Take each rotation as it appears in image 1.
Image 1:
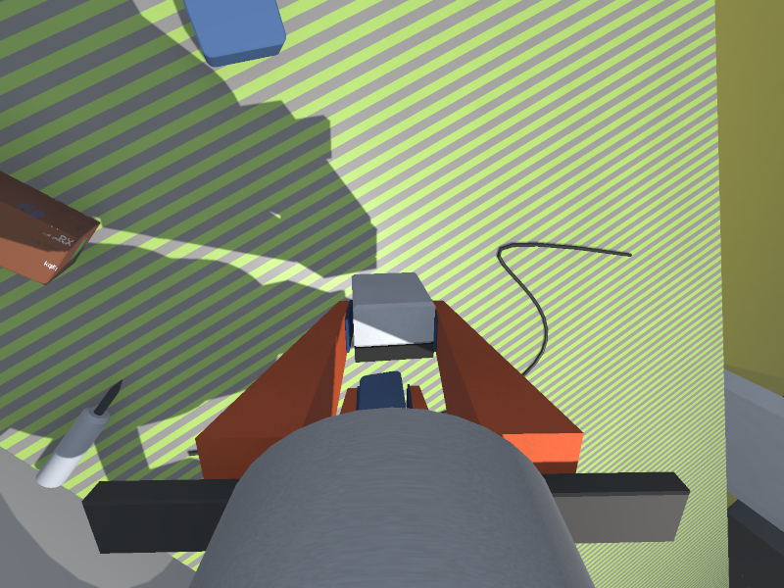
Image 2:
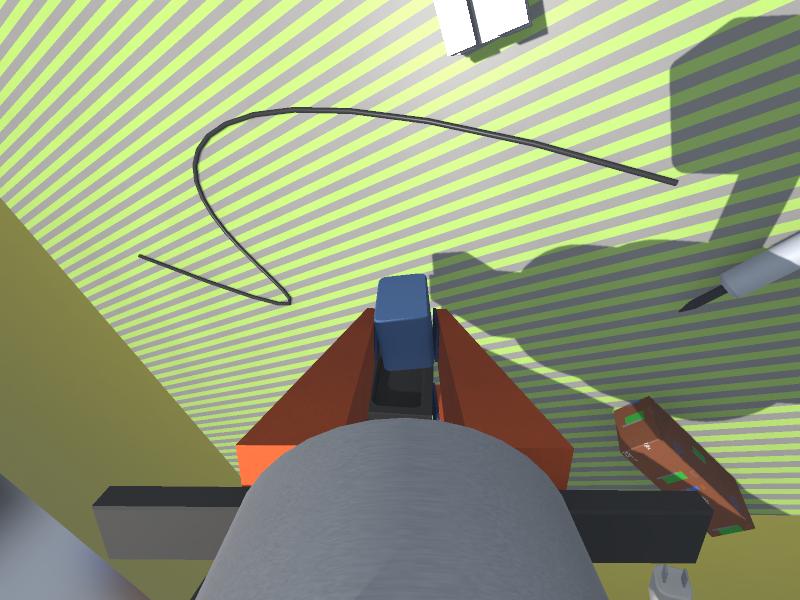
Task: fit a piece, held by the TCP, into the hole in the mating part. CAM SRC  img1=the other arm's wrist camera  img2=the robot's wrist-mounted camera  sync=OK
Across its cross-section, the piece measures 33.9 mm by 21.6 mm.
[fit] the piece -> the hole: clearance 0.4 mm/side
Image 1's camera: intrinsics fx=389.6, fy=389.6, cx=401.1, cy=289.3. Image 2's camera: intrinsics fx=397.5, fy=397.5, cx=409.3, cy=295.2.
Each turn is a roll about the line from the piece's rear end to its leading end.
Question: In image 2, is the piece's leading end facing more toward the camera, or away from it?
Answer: Away
